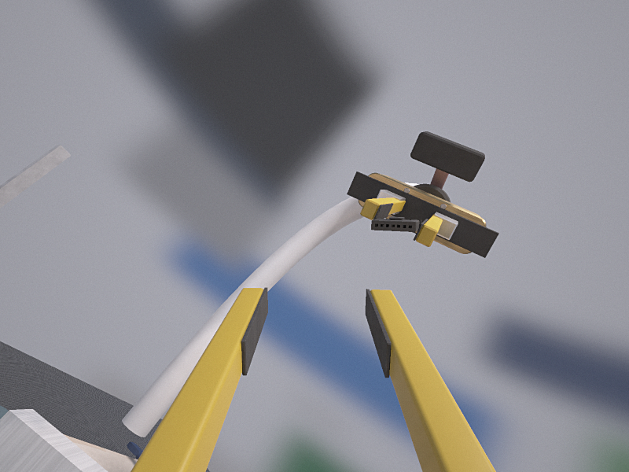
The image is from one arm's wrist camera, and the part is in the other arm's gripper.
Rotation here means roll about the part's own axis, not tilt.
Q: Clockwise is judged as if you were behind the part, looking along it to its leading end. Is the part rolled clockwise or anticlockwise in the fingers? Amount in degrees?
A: 23 deg clockwise
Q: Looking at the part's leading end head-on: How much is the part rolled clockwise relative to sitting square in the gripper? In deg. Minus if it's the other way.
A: -23
